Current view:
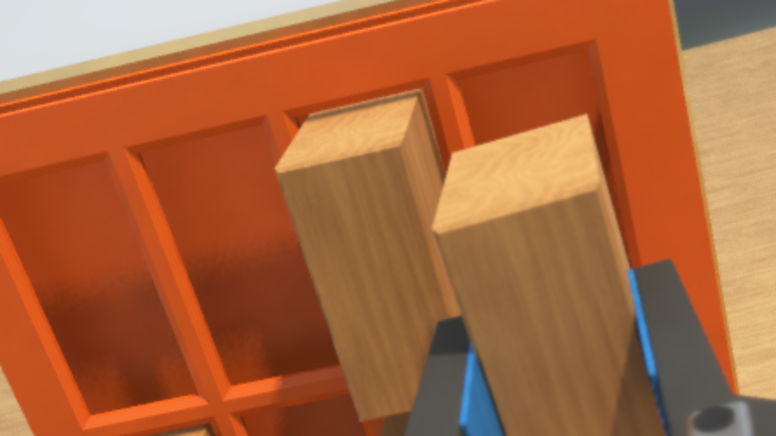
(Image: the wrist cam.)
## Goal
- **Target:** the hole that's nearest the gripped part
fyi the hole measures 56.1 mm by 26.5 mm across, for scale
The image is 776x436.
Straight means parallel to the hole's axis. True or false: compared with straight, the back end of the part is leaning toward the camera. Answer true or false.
true
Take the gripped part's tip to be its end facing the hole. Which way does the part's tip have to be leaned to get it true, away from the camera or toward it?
Toward
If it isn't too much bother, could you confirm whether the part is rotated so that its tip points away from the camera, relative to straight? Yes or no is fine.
Yes
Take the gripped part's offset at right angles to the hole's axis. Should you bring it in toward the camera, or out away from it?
In toward the camera
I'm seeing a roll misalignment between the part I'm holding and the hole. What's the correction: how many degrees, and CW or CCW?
3.5° CW
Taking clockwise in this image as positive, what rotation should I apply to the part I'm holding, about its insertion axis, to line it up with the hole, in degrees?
+3.5°
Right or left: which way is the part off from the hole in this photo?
It's off to the right.
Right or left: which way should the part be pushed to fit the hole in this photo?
It should be pushed to the left.
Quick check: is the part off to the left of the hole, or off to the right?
It's off to the right.
